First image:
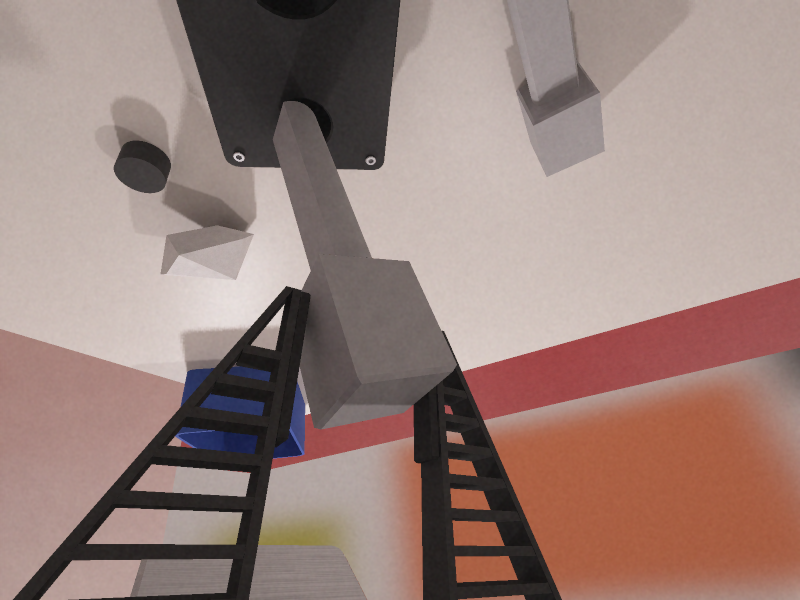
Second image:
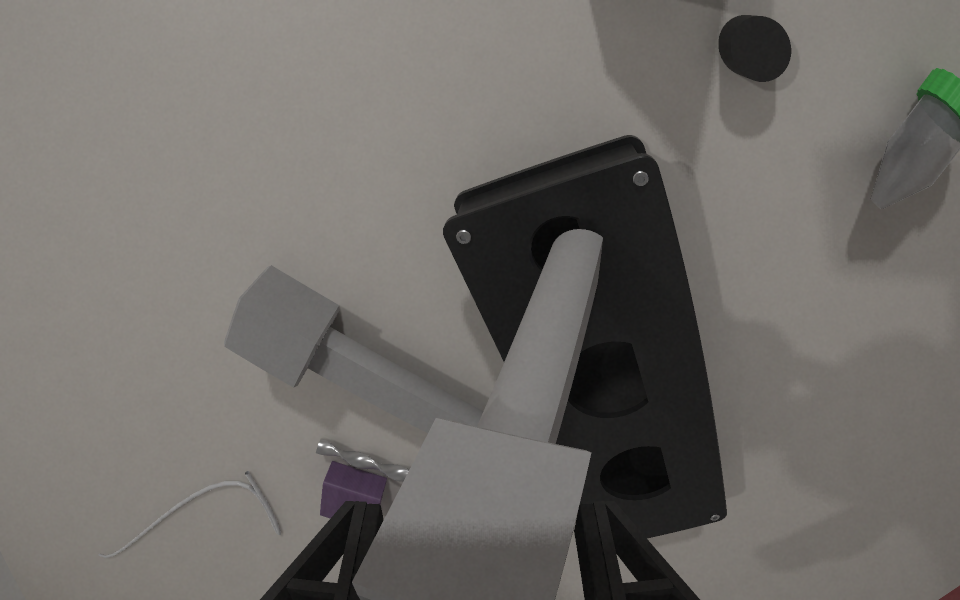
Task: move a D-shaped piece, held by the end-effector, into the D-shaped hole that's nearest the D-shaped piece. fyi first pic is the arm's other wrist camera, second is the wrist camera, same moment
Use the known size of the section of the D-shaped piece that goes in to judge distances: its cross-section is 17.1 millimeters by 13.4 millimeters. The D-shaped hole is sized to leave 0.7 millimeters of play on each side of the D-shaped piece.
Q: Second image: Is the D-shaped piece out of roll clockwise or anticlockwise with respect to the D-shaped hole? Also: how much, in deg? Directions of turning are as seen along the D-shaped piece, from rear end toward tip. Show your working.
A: Across its tip, its midline runs from [557, 254] to [607, 261]
Matched to the D-shaped hole, that would run from [558, 262] to [606, 253]
So it's rolled about 23° clockwise
So: clockwise, 23°
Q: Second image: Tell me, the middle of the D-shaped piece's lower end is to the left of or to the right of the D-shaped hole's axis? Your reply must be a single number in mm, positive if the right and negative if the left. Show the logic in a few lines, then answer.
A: Tip at [582, 257], D-shaped hole at [565, 250]
Gap along the axis ≈ 3.3 mm
Pushed straight in, it lands at [581, 252]
Its miss has a component of 15.7 px to the right
Scale that way ≈ 3.71 px/mm
Offset = 15.7 / 3.71 = 4.2 mm
So: 4.2
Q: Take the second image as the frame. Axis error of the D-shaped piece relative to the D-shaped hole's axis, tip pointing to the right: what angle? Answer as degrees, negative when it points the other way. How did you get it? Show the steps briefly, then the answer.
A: Tip at [582, 257]
50 mm back along its center line: [540, 392]
If it were straight, that would be at [597, 379]
The difference has a component of 58.9 px to the left
At about 5.34 px/mm, that's 58.9 / 5.34 = 11.0 mm
Its rear end leans asin(11.0 / 50) = 13° that way, so its tip points to the right
So: 13
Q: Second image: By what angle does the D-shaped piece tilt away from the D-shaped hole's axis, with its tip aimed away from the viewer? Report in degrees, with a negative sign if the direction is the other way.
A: -3
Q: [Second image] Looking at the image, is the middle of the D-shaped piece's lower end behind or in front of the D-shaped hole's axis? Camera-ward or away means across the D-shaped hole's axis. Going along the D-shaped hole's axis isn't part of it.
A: behind
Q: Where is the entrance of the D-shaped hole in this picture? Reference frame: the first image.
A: [304, 125]
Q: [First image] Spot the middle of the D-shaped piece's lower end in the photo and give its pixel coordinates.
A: [292, 125]
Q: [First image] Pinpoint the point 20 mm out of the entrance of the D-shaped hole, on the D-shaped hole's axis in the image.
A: [303, 162]
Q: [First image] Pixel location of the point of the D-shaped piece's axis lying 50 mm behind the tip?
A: [327, 229]
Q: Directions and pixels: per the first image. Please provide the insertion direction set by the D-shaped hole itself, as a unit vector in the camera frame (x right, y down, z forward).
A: [-0.11, -0.84, 0.53]
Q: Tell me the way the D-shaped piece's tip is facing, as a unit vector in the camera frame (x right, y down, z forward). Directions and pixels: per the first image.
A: [-0.34, -0.81, 0.49]
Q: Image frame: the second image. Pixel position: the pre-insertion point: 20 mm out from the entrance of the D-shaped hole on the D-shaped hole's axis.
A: [568, 287]
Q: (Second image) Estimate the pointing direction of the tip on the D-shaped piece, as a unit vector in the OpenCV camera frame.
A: [0.31, -0.57, 0.76]
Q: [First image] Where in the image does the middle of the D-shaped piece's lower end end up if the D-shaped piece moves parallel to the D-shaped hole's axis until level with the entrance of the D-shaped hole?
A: [292, 119]
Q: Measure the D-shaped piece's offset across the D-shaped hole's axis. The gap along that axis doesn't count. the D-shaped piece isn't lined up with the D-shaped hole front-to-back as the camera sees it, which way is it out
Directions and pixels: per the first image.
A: forward, toward the camera
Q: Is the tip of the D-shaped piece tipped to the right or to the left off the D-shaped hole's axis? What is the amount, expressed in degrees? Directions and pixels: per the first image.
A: left, 13°
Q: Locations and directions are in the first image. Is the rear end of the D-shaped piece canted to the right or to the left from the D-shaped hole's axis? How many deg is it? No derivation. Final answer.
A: right, 13°
